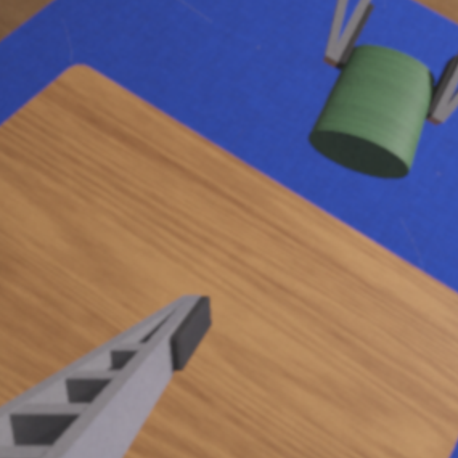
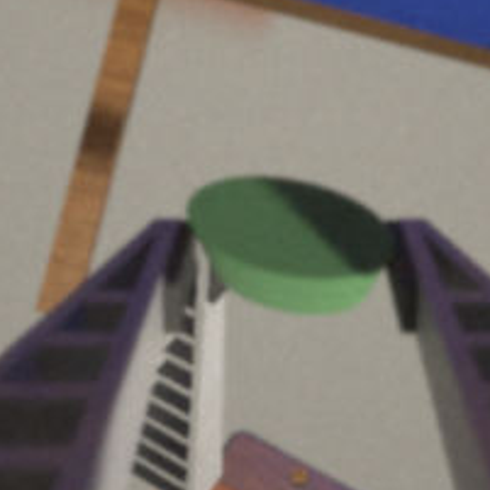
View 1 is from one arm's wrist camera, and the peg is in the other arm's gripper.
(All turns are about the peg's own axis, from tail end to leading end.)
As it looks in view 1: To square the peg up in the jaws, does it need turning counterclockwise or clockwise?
clockwise
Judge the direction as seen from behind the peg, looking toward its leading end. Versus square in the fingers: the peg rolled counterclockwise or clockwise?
clockwise
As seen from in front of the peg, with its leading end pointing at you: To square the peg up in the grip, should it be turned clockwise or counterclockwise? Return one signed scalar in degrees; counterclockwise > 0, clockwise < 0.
-11.6
